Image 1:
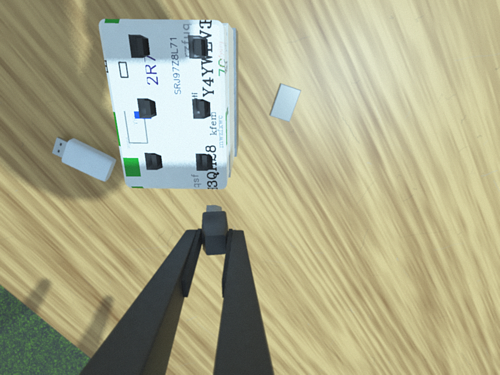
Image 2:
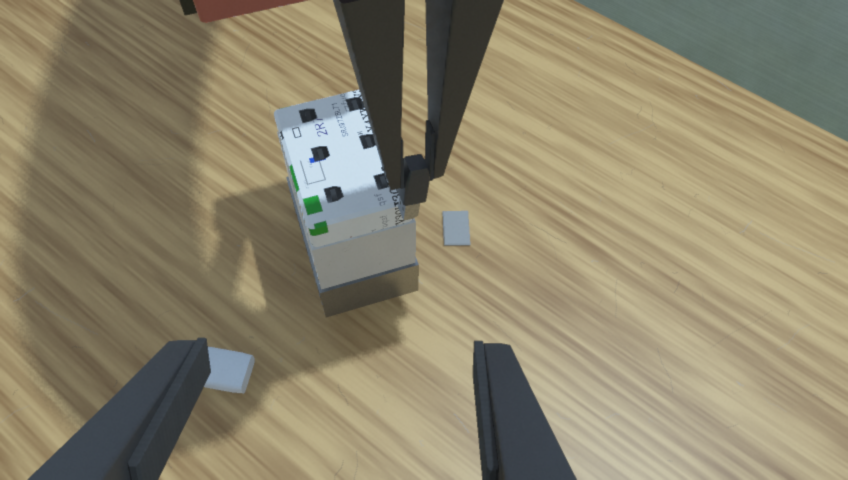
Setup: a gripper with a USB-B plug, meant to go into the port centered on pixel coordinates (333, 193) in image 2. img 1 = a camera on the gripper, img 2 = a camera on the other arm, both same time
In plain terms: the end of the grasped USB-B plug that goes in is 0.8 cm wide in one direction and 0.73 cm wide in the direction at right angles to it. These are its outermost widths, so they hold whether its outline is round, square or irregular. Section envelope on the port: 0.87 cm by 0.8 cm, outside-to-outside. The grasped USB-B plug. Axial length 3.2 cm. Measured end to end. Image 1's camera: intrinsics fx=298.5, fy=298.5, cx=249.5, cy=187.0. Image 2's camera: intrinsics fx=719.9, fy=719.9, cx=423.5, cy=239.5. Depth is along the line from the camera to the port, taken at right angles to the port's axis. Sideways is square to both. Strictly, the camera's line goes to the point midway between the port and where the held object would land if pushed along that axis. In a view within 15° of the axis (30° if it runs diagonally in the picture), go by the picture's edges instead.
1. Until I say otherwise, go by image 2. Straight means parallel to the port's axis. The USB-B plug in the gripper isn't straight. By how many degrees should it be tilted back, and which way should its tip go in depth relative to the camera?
6.6°, tip away from the camera
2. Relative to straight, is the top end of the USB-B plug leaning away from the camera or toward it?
It leans 6.6 degrees away from the camera.
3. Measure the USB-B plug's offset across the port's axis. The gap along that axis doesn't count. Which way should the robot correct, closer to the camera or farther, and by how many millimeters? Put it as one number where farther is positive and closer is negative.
+17.6 mm
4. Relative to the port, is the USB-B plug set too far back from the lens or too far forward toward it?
Too far forward toward the lens, 17.6 mm.
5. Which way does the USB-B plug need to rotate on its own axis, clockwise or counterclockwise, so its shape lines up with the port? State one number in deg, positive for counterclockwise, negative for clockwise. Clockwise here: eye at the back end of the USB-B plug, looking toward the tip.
-0.3
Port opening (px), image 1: (153, 161)
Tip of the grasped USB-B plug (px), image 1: (214, 212)
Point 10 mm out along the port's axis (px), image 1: (147, 168)
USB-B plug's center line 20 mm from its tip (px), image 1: (215, 230)
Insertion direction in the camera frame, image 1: [0.01, -0.40, 0.92]
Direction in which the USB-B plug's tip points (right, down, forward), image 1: [-0.13, -0.32, 0.94]
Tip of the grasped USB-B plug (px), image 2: (408, 212)
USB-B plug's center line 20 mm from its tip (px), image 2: (412, 182)
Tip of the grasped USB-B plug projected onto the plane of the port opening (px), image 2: (408, 219)
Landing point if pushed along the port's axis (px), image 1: (215, 207)
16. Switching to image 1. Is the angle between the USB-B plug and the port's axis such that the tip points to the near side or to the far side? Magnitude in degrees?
8.3 degrees to the far side
